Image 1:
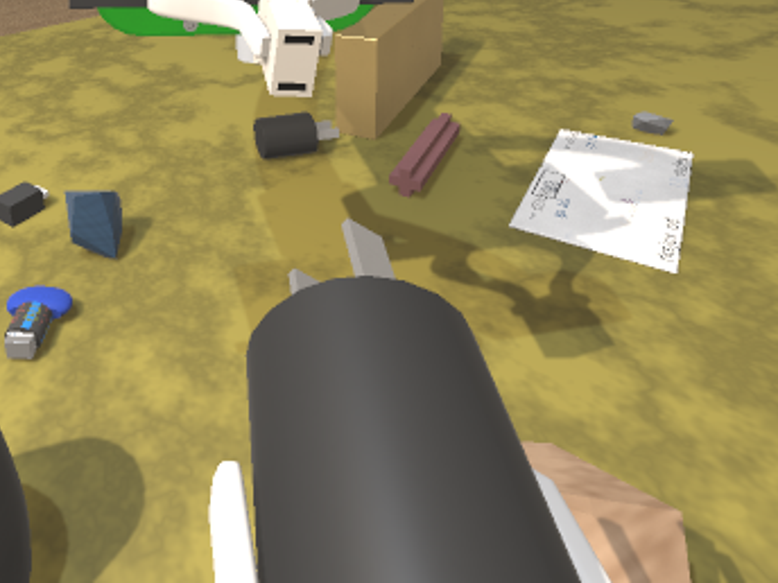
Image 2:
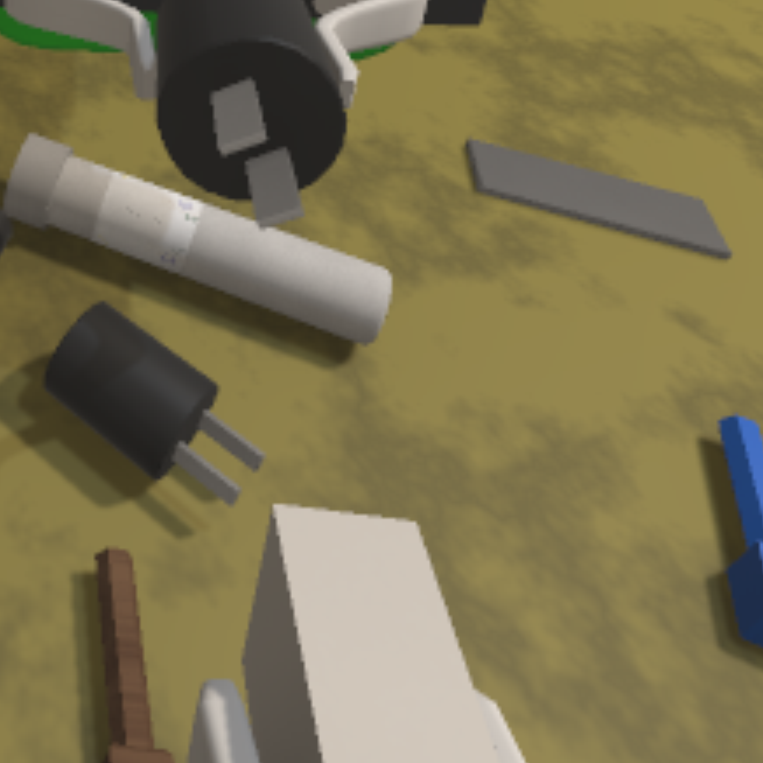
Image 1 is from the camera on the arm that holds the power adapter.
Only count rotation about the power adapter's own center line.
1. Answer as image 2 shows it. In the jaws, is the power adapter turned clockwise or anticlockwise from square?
anticlockwise
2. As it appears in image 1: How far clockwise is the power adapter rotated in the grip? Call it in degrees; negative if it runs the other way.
30
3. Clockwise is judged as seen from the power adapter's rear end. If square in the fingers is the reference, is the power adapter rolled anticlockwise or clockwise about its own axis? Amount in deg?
30 degrees clockwise
